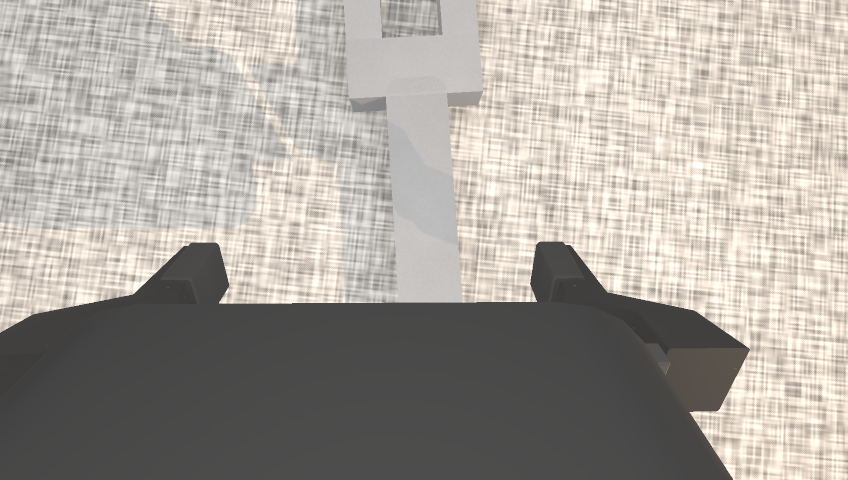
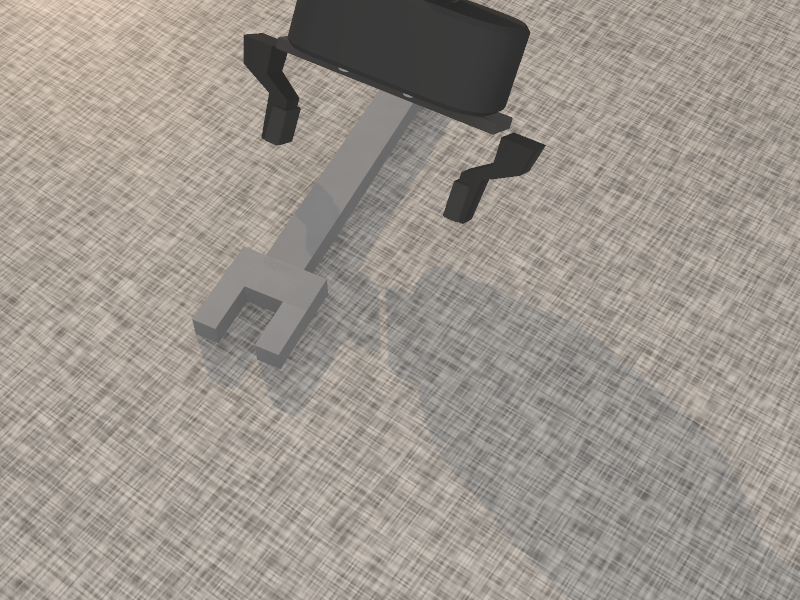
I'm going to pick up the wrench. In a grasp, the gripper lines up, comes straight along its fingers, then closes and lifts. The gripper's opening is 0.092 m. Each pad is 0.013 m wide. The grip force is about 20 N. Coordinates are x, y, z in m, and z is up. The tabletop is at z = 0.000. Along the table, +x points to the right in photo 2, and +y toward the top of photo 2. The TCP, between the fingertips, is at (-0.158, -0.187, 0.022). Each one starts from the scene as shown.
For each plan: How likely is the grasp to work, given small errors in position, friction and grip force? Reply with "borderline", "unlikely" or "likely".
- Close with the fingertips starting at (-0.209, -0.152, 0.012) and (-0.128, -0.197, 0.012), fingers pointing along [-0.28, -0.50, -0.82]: likely
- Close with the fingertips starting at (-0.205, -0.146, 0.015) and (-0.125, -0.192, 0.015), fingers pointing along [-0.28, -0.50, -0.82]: borderline
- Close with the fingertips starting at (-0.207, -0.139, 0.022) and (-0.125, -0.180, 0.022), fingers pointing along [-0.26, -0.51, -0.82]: unlikely
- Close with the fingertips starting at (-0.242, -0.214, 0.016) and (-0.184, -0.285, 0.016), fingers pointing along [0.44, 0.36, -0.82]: unlikely
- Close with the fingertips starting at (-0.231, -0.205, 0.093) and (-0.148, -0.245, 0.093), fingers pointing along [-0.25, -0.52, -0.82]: unlikely
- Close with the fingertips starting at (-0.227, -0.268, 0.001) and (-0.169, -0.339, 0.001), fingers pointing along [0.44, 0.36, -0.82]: unlikely
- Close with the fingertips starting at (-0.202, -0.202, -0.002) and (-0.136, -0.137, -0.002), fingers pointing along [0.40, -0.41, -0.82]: unlikely
